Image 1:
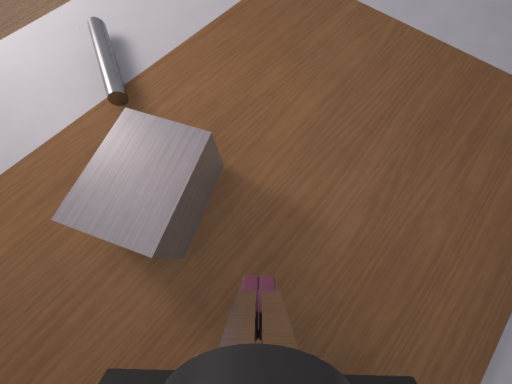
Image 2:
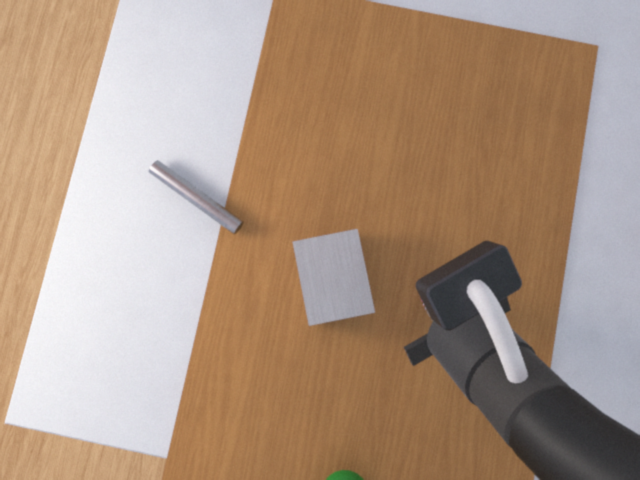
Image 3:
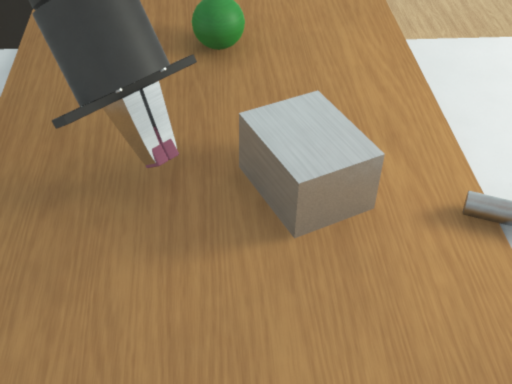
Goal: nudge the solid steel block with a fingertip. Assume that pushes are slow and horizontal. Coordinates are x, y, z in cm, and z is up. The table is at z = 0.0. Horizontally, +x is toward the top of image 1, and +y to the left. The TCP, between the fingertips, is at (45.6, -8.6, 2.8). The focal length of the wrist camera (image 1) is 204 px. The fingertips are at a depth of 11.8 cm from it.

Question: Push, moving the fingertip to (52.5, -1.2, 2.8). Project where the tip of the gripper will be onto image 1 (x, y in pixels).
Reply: (151, 177)

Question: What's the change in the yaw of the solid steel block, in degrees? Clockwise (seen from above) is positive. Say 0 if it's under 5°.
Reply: 0

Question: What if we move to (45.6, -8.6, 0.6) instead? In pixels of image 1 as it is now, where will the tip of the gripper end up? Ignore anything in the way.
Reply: (258, 284)
